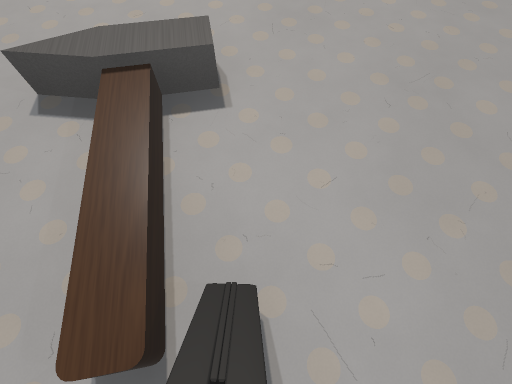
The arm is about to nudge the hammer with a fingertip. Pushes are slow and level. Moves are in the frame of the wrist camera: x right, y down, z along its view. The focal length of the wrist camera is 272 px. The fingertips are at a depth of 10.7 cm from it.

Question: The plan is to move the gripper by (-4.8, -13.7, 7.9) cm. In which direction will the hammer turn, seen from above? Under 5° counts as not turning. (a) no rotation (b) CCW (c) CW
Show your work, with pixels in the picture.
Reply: The push goes from (232, 293) to (171, 48).
In the picture, it goes mostly up.
The center of mass is at (138, 68). Projected to the push's height, it's at (141, 76).
The push's line passes right of the center of mass.
Pushing up, right of the center of mass, turns it counterclockwise.
Answer: b

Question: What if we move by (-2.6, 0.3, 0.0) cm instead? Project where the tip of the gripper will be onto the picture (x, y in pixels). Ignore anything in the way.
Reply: (165, 300)
